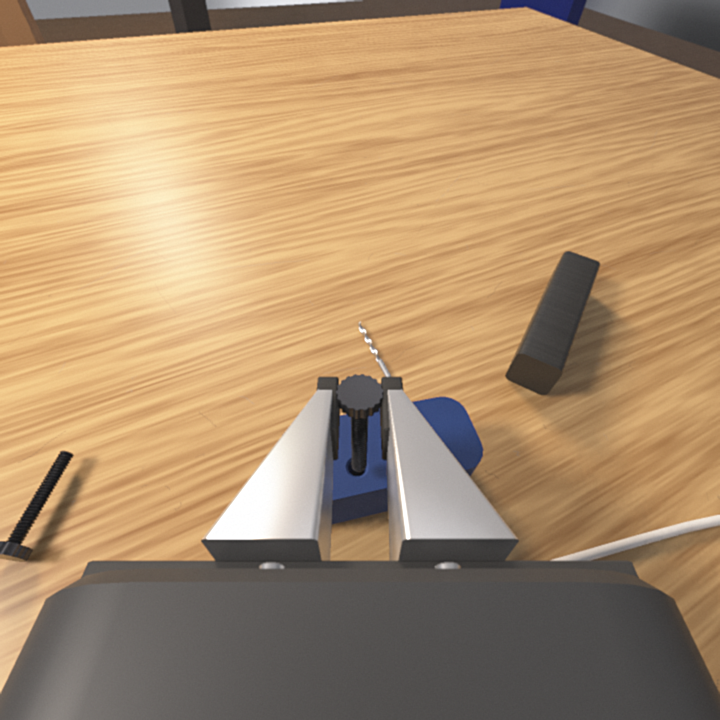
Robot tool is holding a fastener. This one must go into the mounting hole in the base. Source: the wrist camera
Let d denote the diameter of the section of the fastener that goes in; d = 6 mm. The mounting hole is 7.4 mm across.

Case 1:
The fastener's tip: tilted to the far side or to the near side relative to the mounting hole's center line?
near side

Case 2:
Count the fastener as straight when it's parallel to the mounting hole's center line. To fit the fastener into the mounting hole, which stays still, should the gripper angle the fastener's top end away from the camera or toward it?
Angle the top end 6 degrees toward the camera.

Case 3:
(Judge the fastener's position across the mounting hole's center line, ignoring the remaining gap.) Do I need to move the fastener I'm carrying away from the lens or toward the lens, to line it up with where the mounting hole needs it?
I need to move it away from the lens.

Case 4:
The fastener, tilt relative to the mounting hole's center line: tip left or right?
right

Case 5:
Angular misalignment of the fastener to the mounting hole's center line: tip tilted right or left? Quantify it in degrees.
3° right

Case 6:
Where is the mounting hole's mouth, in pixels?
[357, 466]

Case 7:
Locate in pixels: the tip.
[359, 465]

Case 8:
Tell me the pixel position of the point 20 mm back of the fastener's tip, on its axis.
[359, 435]

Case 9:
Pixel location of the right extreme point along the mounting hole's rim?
[366, 467]

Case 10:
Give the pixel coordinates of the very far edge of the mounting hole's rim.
[358, 458]

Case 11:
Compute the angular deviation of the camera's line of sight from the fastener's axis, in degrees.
30

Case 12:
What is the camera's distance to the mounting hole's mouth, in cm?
16.7 cm

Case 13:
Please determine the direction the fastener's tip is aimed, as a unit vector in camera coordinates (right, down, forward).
[-0.01, 0.70, 0.71]

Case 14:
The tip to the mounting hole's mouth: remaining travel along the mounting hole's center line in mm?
7.2 mm

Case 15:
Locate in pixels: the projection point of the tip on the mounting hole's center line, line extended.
[357, 459]

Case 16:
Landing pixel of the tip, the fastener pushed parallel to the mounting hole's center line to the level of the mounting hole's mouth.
[358, 472]

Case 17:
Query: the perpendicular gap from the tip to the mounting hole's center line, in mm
2.6
